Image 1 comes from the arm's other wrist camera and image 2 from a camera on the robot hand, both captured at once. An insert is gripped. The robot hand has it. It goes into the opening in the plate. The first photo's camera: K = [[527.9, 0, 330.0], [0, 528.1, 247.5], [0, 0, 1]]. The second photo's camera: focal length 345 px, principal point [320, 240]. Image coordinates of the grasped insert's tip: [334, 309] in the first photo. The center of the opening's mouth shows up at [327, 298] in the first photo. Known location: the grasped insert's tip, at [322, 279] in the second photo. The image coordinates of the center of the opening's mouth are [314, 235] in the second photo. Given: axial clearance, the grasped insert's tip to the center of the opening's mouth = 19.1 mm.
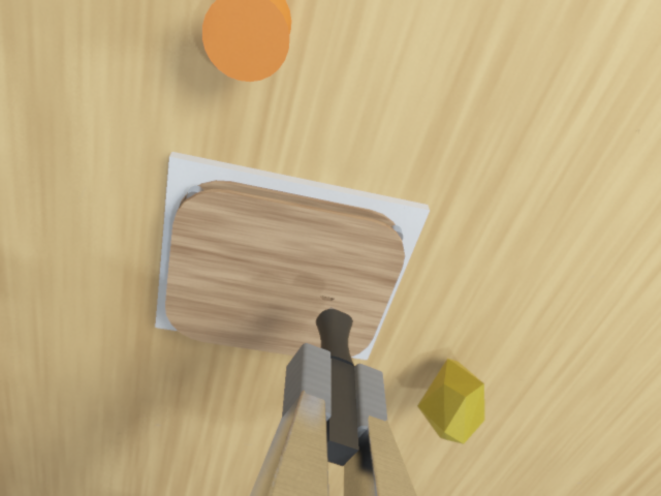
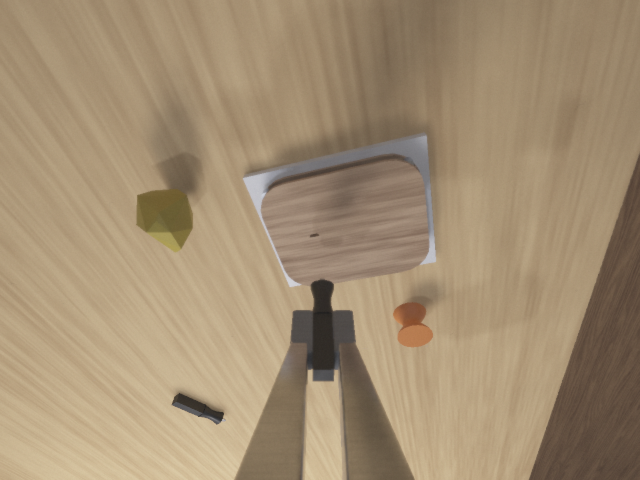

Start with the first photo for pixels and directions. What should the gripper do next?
Roll the insert 15 degrees anticlockwise, as seen from its back end. Move the insert 2.2 mm to the left and 12.2 mm further from the camera. Then push it straight in.
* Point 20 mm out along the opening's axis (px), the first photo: [328, 339]
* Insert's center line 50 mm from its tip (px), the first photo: [336, 453]
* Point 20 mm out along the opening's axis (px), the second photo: [312, 261]
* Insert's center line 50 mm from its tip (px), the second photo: [323, 375]
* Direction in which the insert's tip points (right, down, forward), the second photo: [0.00, -0.60, 0.80]
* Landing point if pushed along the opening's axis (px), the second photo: [322, 253]
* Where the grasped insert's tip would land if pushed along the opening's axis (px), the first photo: [332, 271]
